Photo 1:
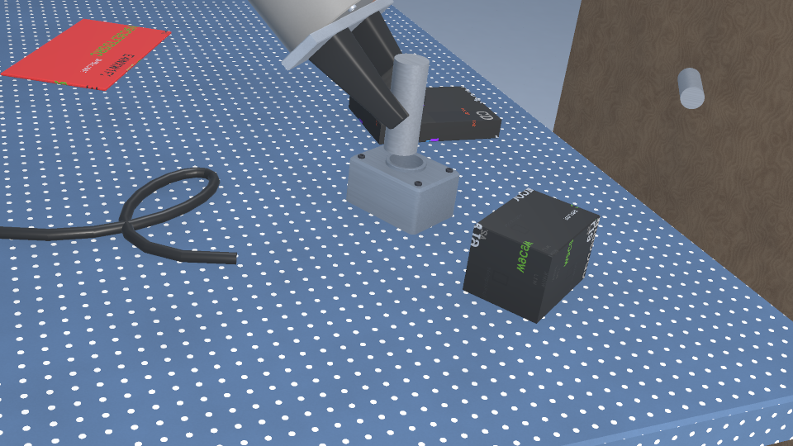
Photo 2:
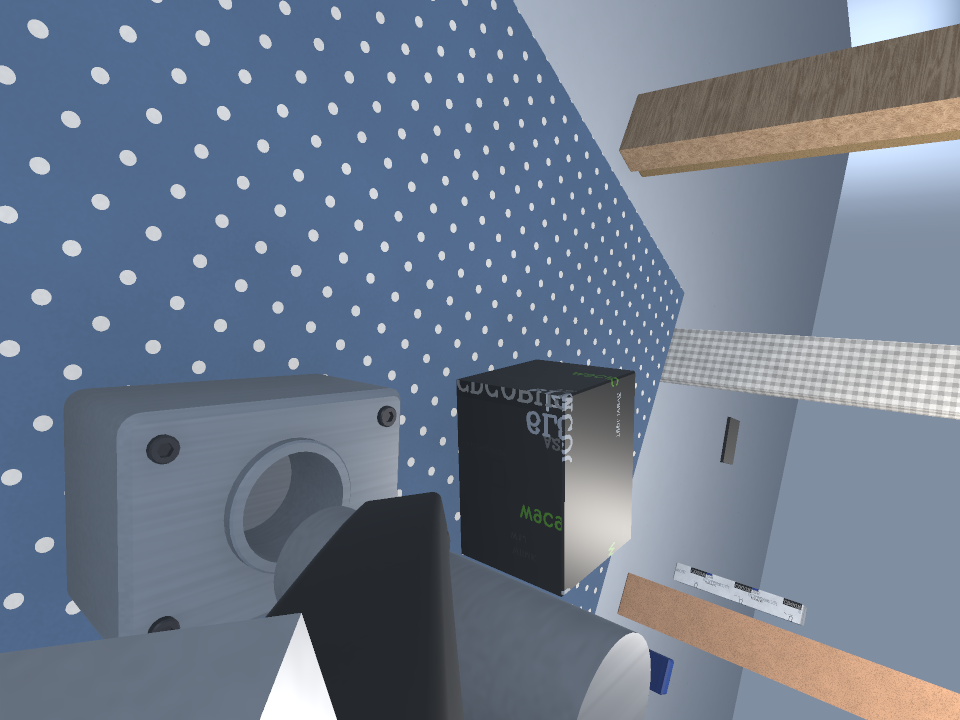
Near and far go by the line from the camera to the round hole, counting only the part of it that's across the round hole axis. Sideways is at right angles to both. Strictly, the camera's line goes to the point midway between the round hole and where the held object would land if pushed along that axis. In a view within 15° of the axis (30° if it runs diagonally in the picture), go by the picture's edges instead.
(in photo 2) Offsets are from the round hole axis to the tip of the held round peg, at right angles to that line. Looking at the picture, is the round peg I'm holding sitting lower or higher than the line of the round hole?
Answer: lower
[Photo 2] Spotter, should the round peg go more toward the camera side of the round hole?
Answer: Yes
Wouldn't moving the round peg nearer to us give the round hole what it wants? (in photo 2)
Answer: Yes
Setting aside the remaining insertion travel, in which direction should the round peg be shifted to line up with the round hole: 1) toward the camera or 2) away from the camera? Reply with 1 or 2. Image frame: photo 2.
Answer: 1
